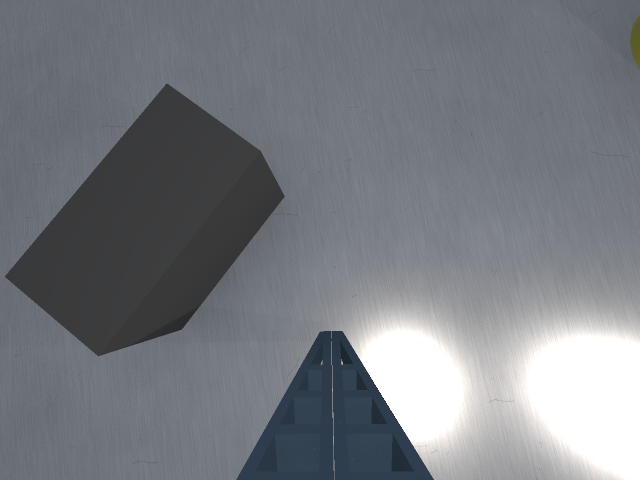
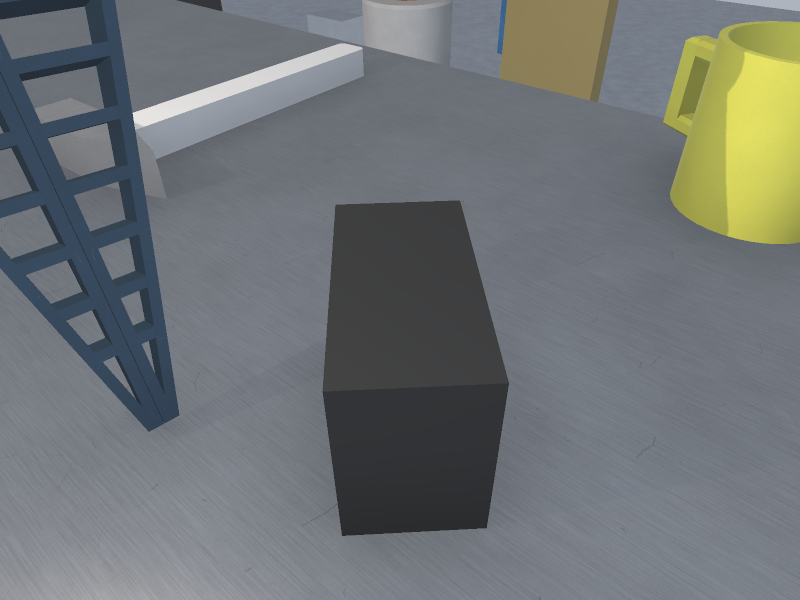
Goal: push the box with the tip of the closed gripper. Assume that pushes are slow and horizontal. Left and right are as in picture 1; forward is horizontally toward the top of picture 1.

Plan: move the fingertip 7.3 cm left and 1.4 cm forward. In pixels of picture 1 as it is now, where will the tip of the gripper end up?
(168, 306)

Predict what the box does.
It slides, and turns clockwise by about 20° (seen from above).

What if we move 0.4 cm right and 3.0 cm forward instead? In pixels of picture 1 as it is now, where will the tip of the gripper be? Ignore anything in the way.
(339, 268)

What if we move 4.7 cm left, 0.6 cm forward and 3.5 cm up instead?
(193, 336)

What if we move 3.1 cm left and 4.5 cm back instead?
(258, 448)
